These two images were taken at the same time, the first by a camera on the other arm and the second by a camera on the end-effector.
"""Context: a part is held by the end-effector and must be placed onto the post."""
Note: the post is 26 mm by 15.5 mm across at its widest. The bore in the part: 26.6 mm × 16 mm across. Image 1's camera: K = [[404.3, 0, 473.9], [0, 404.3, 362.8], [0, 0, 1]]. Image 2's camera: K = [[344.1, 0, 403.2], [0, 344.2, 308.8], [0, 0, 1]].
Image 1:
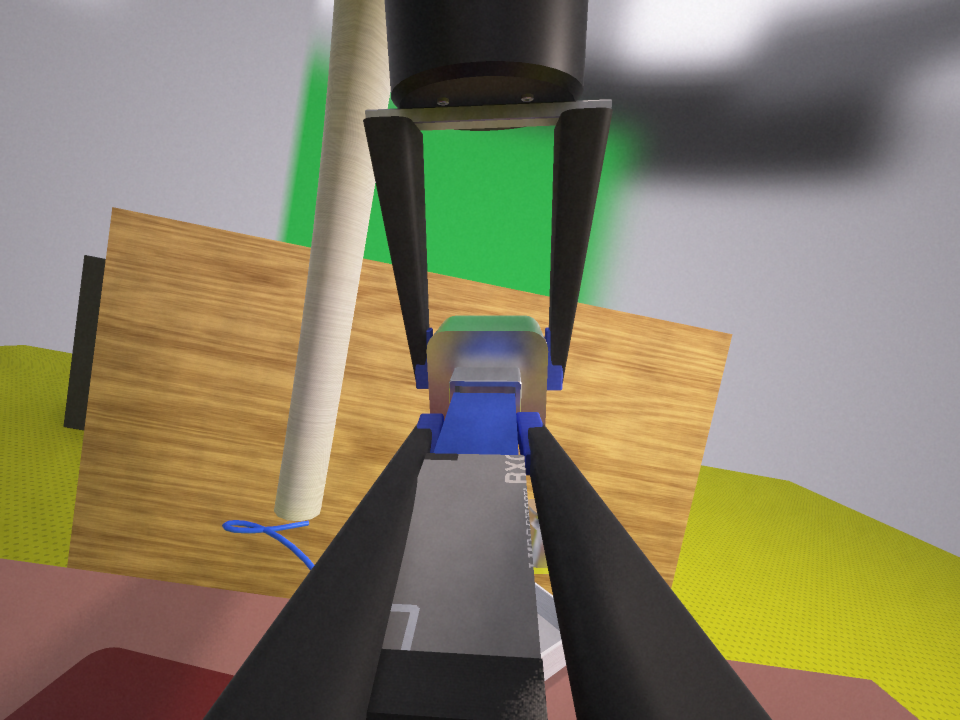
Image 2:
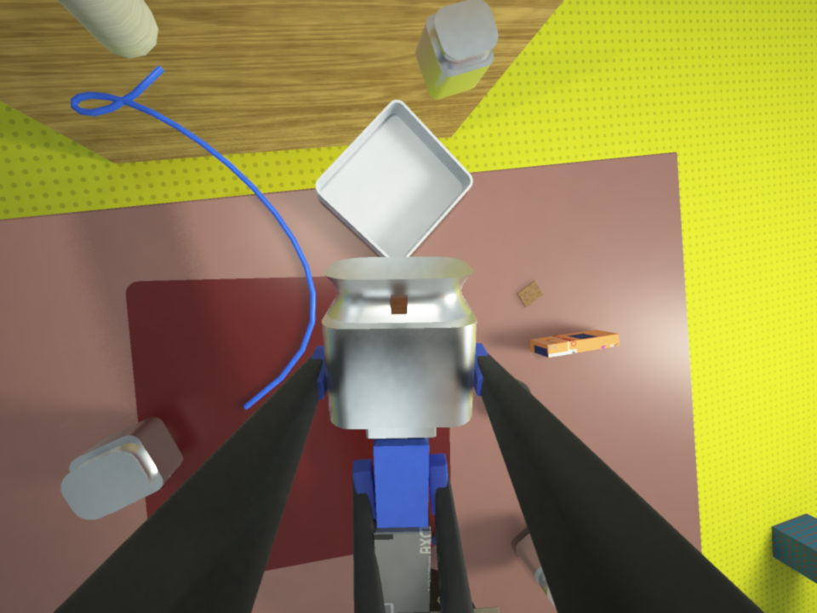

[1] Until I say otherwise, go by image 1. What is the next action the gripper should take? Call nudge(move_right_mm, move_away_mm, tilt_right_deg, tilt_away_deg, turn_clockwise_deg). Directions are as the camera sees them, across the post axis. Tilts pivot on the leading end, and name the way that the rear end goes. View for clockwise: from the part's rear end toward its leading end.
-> nudge(0.0, 0.2, 0, 0, 0)
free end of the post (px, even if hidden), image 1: [484, 407]
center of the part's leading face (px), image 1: [485, 403]
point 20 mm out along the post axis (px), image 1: [486, 391]
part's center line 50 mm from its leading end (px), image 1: [489, 368]
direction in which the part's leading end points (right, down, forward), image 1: [-0.07, 0.29, -0.95]
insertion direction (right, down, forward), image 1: [-0.07, 0.30, -0.95]
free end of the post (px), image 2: [401, 431]
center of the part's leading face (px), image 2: [401, 423]
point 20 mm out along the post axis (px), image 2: [400, 395]
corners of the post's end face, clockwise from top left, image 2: [379, 424], [422, 423], [424, 439], [377, 439]
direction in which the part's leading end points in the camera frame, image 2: [0.01, 0.95, 0.32]
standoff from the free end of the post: 4.7 mm
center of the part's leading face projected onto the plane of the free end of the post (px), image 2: [401, 431]
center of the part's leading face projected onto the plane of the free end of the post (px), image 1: [484, 407]
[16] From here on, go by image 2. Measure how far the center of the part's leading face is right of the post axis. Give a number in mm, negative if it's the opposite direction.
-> 0.0
